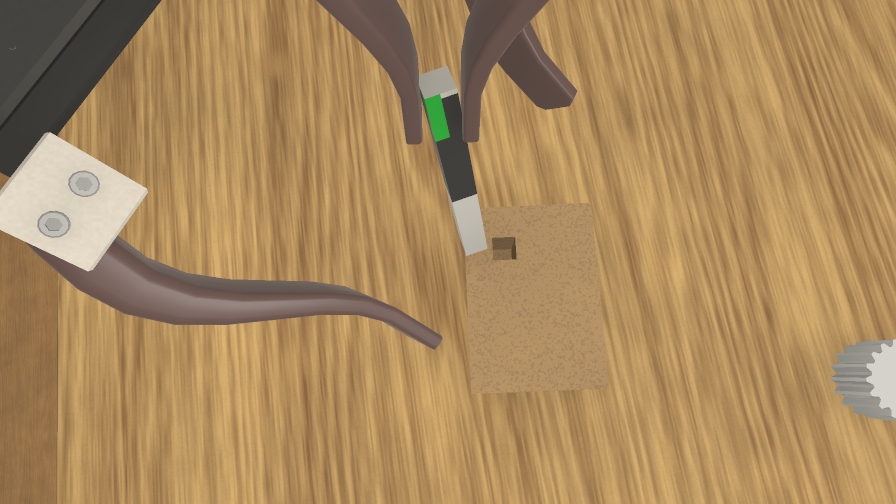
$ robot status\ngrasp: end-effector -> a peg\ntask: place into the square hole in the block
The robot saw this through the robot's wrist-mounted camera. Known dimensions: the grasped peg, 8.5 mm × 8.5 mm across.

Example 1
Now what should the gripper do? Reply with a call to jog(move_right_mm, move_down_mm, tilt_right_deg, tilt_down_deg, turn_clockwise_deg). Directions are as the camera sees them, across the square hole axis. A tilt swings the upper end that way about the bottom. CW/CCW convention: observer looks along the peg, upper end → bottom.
jog(11.8, 1.8, 6, 16, 17)
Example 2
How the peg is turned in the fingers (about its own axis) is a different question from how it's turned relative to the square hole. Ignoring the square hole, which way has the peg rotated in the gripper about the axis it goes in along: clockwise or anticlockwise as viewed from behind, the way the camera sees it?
anticlockwise
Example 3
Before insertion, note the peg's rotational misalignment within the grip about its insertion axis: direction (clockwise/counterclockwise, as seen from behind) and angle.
Counterclockwise, 15.1°
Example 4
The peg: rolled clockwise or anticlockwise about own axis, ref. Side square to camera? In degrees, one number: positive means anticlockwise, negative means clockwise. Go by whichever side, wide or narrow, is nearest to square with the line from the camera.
7.0
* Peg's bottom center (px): (473, 243)
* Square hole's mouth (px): (504, 248)
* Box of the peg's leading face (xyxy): [459, 230, 487, 255]
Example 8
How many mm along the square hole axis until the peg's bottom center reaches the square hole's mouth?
Can't tell exactly from nearly end-on: probably 0 to 18 mm. A look from the side would settle it.
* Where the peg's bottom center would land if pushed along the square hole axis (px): (473, 244)
